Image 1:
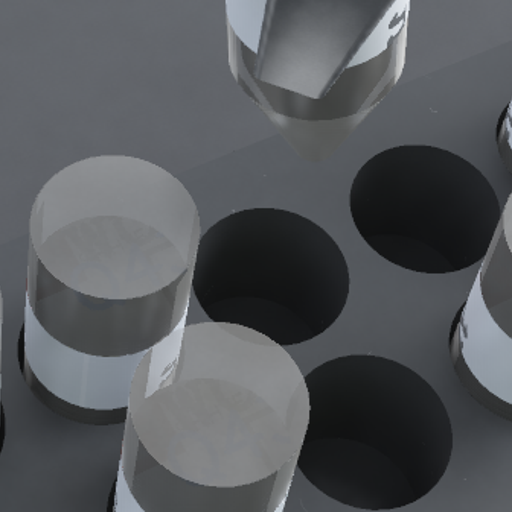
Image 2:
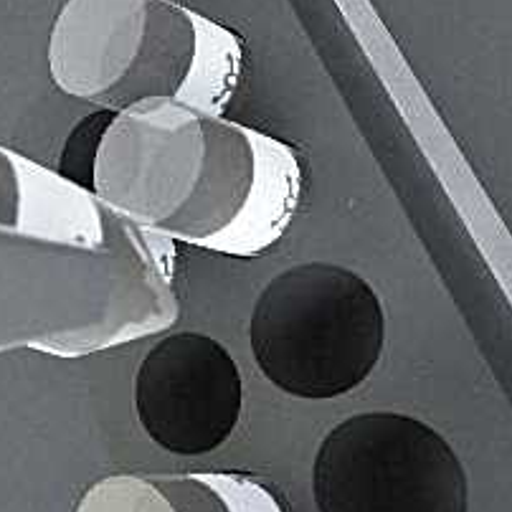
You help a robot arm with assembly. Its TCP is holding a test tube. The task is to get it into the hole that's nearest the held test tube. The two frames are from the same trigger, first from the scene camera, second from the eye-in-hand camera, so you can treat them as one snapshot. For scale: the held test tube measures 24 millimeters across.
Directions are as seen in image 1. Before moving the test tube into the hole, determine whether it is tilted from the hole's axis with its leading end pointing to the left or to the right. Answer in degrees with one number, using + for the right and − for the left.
8
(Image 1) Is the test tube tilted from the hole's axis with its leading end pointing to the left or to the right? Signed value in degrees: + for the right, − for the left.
8
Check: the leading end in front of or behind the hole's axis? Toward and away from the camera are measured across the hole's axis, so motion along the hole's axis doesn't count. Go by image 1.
in front
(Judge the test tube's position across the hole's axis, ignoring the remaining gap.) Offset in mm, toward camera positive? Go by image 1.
3.3 mm
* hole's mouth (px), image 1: (270, 275)
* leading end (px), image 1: (314, 144)
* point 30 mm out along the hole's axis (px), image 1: (295, 170)
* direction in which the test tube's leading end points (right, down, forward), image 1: [0.01, 0.67, 0.74]
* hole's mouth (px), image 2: (313, 330)
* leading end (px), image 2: (162, 311)
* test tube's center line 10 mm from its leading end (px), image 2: (125, 296)
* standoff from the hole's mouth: 41.9 mm
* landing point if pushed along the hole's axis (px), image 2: (294, 334)
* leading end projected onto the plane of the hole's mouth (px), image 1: (277, 295)
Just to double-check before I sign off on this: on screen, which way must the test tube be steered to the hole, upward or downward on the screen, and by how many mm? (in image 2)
Upward, 1.5 mm
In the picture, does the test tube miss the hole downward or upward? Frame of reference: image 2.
It misses downward in the picture.
